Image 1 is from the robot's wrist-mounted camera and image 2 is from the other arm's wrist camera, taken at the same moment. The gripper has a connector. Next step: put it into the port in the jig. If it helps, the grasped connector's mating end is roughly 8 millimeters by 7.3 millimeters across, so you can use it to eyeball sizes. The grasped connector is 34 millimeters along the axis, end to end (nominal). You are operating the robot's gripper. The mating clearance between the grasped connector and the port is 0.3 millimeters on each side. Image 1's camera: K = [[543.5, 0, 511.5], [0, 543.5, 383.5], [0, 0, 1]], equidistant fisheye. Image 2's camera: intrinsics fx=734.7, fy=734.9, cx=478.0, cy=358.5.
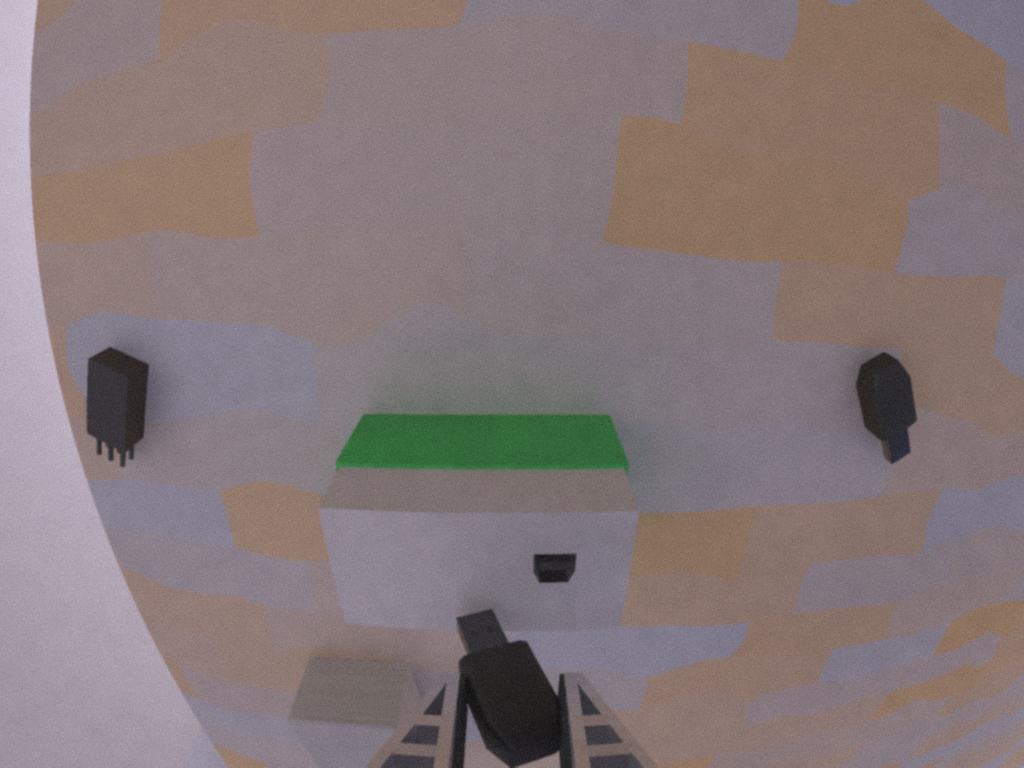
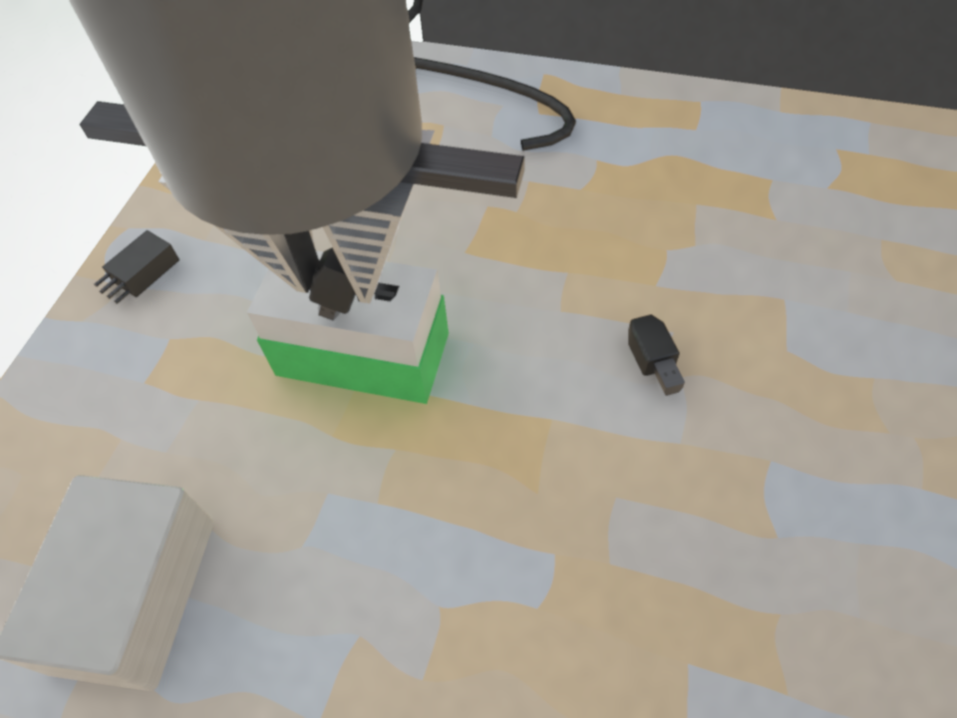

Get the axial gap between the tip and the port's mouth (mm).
3

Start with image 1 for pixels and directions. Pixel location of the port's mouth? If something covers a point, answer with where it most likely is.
(554, 568)

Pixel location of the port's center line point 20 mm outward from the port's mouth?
(561, 640)

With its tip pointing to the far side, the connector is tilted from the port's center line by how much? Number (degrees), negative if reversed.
-3

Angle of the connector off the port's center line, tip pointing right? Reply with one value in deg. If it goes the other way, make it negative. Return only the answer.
-21

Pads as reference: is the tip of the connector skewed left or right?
Left

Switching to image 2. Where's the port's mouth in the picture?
(385, 292)

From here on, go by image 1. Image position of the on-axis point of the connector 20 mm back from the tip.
(507, 694)

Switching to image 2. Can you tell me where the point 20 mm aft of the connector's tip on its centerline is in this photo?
(336, 282)

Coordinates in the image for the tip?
(328, 310)

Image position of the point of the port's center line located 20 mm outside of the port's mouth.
(377, 256)

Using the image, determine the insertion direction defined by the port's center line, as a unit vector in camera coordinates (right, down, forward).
[0.04, 0.54, 0.84]

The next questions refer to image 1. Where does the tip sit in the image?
(474, 623)

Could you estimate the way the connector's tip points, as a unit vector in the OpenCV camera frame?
[-0.36, -0.39, 0.85]

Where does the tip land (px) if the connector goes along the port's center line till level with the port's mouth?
(475, 614)

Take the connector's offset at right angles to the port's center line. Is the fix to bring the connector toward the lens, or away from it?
Toward the lens, 14 mm.

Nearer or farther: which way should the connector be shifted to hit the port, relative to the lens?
Nearer

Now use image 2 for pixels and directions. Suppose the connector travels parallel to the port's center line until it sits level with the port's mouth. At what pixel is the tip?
(330, 314)
